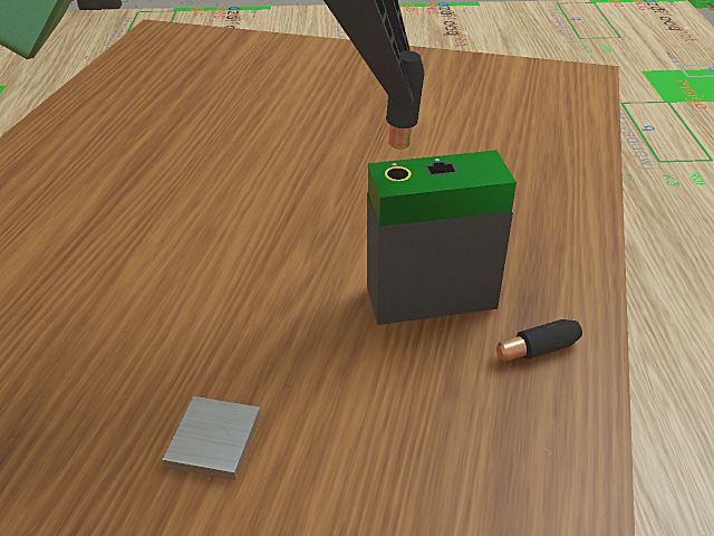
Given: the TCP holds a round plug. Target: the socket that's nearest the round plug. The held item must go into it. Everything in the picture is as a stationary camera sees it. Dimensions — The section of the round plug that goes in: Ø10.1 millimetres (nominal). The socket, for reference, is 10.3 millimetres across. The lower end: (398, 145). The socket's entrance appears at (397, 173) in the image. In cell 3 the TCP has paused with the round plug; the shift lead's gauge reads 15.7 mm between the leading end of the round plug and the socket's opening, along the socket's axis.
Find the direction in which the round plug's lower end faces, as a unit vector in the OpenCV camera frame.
[-0.07, 0.71, 0.70]
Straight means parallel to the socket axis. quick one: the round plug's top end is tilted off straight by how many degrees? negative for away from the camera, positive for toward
+4°
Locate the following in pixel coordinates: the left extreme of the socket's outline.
(387, 173)
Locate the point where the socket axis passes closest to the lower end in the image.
(398, 145)
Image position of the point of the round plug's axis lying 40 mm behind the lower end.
(408, 67)
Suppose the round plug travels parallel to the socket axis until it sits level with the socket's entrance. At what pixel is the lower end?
(397, 173)
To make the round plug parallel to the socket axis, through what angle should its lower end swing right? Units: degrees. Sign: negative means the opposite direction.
+4
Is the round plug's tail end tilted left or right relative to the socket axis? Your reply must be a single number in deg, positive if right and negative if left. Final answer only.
+4
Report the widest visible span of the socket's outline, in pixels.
21 px
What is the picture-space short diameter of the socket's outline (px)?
12 px
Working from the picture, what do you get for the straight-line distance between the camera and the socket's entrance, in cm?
35.3 cm
